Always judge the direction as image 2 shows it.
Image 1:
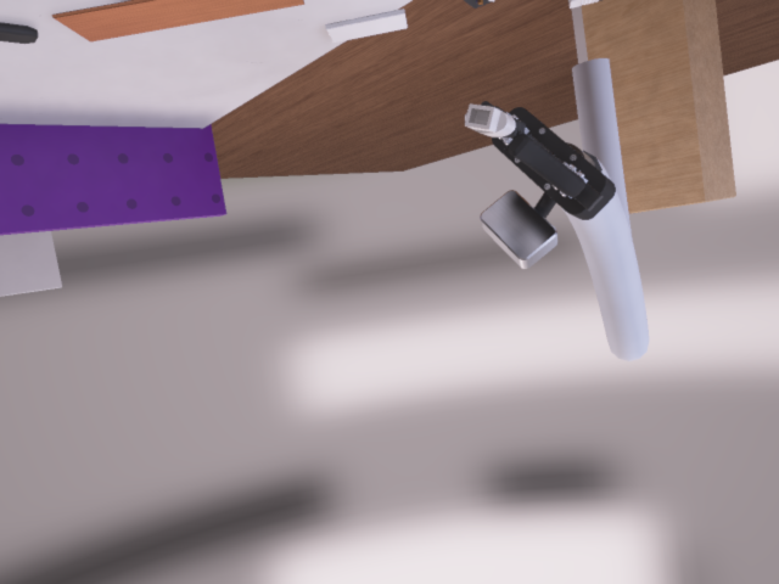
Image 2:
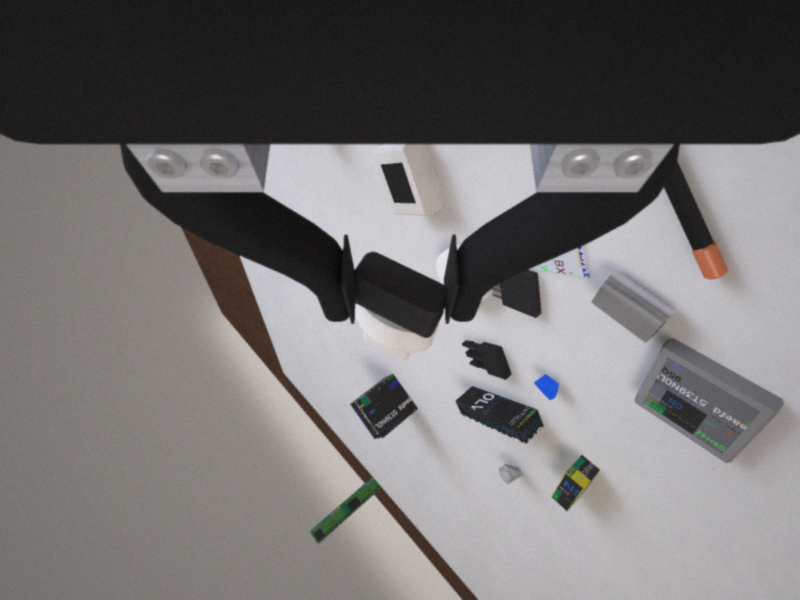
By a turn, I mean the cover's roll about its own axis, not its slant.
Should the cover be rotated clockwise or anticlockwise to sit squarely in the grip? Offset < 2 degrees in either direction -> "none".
anticlockwise
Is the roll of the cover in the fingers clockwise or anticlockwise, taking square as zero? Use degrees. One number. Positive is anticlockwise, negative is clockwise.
-27.2
